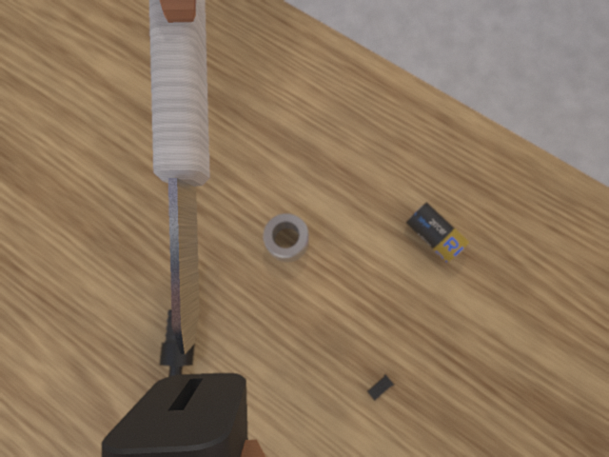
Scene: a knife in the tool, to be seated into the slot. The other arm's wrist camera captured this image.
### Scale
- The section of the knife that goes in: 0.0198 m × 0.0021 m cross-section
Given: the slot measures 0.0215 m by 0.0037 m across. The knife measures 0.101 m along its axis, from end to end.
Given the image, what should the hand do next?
It's lined up and straight, so slide it straight in.
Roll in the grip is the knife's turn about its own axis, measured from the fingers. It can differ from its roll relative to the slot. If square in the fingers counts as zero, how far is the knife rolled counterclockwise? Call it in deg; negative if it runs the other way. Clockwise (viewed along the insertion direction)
-10
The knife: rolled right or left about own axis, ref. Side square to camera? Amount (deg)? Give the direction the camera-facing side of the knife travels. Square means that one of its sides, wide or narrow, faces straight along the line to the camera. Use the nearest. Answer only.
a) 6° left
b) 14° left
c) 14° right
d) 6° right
b
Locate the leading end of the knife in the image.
[187, 348]
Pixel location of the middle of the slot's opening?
[187, 392]
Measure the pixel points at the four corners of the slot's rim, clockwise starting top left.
[190, 378], [203, 378], [183, 410], [167, 410]
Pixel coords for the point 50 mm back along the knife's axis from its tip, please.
[182, 155]
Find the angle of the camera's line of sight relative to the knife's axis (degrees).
76°
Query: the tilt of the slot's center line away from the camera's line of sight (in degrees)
71°
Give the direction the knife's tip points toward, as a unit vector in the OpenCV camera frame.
[0.03, 1.00, -0.02]
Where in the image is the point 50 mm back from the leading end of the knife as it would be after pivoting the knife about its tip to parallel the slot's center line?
[182, 155]
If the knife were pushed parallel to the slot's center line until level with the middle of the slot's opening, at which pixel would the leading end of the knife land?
[189, 392]
